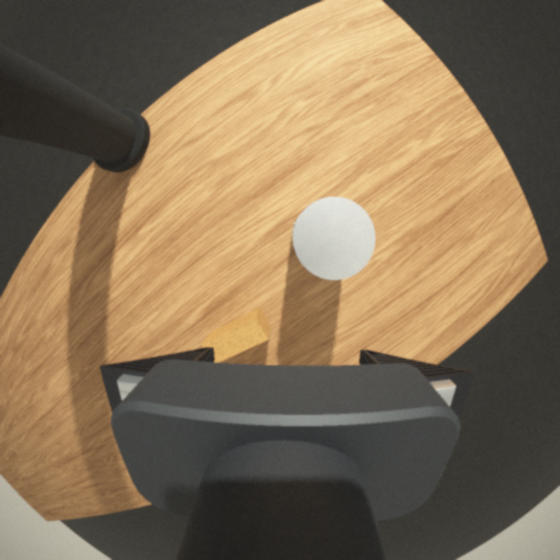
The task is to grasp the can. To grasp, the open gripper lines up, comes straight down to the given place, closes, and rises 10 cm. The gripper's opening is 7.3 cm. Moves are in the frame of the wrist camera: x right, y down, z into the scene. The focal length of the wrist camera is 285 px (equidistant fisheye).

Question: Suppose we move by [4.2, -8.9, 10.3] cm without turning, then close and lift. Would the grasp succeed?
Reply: Yes

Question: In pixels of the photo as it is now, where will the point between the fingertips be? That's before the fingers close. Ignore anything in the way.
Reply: [332, 220]

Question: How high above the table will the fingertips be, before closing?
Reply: 9.8 cm

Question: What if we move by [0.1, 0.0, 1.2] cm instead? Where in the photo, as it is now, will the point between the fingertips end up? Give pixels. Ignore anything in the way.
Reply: [289, 350]

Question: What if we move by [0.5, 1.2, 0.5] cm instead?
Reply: [295, 376]

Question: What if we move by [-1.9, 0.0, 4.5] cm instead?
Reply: [256, 338]

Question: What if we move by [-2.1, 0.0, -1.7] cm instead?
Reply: [239, 366]
